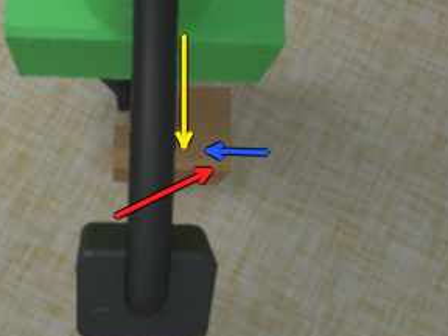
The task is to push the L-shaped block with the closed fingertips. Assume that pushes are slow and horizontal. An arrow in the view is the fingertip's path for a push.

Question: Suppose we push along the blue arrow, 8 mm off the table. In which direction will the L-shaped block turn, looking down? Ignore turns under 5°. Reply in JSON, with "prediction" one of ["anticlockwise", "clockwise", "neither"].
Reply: {"prediction": "neither"}
